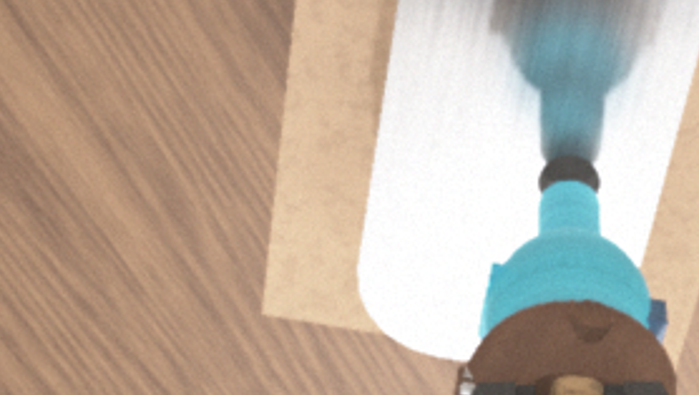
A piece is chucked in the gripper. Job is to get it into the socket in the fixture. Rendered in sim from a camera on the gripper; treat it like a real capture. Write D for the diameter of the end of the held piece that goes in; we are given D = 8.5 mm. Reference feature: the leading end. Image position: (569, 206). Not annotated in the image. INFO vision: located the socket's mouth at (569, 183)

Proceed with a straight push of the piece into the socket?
Yes. It's lined up and straight, so slide it straight in.
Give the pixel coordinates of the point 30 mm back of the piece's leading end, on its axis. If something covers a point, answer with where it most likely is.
(569, 344)
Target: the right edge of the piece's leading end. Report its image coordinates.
(599, 206)
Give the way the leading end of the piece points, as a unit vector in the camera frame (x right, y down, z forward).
[0.00, -0.53, 0.85]
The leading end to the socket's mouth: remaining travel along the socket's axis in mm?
6 mm
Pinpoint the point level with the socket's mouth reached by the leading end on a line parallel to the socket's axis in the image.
(569, 183)
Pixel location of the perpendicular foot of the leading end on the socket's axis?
(569, 206)
